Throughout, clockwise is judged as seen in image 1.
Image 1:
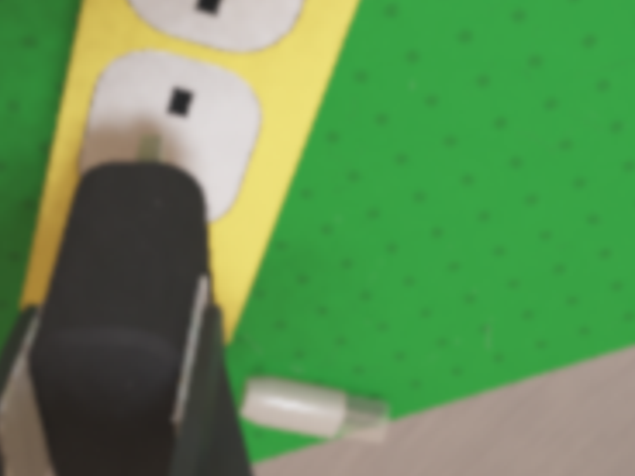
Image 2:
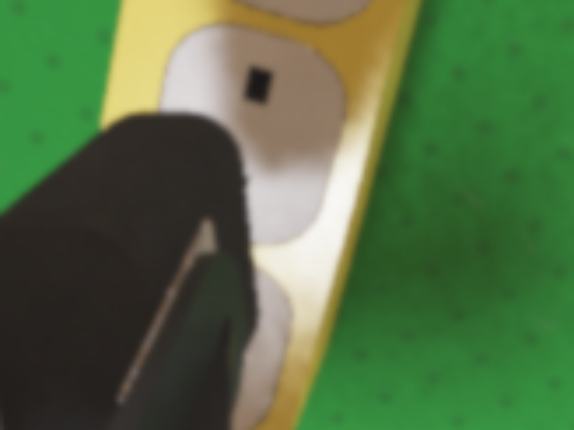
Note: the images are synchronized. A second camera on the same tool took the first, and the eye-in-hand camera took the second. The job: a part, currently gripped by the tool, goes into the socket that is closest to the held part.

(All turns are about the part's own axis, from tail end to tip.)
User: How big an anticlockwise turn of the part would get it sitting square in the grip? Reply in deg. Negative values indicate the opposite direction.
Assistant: 0.0

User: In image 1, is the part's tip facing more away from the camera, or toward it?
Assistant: Away
